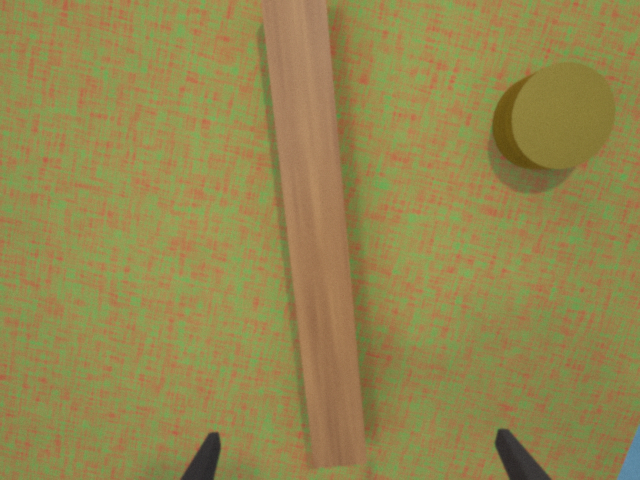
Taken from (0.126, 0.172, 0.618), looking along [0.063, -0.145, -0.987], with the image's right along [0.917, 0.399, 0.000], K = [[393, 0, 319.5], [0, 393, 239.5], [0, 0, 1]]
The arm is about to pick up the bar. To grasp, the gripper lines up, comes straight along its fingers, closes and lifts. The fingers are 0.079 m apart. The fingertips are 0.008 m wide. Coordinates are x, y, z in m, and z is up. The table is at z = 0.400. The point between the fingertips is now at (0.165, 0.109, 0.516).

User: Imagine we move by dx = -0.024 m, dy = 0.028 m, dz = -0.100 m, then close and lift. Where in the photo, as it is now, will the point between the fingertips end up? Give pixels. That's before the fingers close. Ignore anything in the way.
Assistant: (320, 251)

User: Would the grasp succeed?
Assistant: Yes

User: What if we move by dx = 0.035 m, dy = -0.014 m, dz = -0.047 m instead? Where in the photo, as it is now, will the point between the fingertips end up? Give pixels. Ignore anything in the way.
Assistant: (409, 421)

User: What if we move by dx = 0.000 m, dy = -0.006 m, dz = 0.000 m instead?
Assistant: (350, 454)
